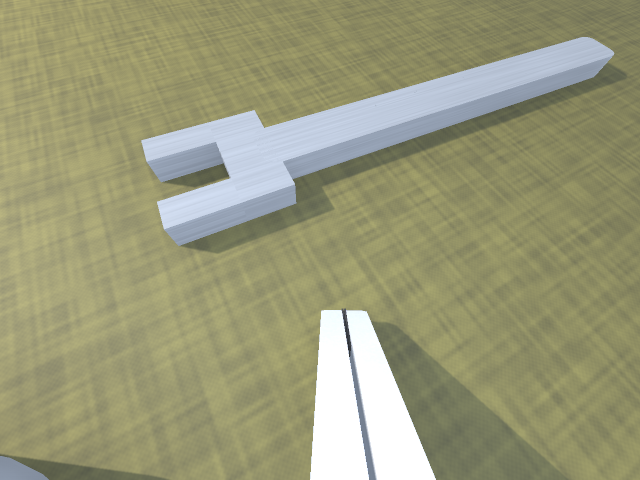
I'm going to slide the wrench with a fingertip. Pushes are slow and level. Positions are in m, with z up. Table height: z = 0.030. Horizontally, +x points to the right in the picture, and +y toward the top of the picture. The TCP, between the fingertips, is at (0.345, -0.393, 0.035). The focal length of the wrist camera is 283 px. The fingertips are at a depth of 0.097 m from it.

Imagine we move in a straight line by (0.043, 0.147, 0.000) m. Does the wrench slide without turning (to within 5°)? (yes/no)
no

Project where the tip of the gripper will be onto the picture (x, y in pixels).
(405, 68)
